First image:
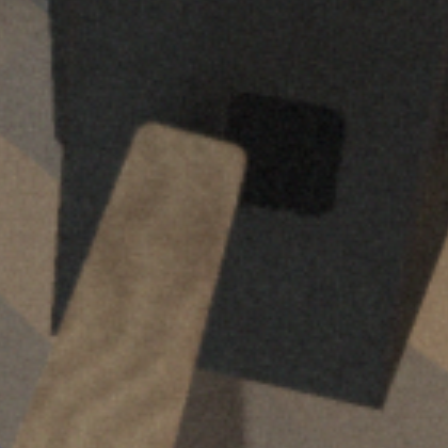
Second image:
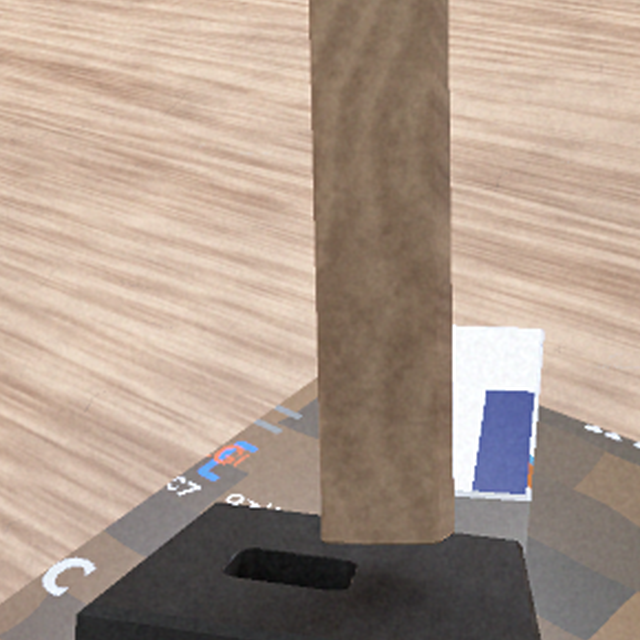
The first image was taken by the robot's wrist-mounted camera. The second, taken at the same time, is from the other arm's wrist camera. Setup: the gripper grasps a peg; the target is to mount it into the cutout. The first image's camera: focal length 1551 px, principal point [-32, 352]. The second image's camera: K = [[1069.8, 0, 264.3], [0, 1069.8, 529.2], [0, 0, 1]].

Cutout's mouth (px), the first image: [279, 156]
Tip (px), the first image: [181, 181]
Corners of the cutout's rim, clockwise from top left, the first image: [228, 90], [348, 110], [330, 222], [215, 200]
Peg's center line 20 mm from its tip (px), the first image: [146, 291]
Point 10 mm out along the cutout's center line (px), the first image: [254, 194]
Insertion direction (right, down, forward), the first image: [0.39, -0.44, 0.81]
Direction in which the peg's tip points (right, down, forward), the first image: [0.26, -0.55, 0.79]
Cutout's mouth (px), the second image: [291, 567]
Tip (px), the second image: [389, 538]
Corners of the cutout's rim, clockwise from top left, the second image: [243, 545], [358, 561], [345, 592], [217, 574]
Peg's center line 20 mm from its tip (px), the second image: [385, 316]
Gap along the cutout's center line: 3.3 mm
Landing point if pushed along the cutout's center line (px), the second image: [385, 572]
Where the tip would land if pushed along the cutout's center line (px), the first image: [190, 169]
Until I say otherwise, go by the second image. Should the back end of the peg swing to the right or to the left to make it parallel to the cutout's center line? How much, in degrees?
8° right
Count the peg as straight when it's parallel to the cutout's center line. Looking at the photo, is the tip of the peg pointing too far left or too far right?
It's pointing too far right.
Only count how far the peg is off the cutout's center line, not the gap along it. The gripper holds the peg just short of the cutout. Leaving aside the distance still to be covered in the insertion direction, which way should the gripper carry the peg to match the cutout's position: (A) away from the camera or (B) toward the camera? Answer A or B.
B
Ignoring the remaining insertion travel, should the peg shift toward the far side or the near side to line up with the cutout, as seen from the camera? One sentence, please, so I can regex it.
It should shift toward the near side.
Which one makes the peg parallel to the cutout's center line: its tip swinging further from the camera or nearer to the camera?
Further
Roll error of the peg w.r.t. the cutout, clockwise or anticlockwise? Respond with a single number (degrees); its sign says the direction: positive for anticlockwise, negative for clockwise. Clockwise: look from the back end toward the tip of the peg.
-9
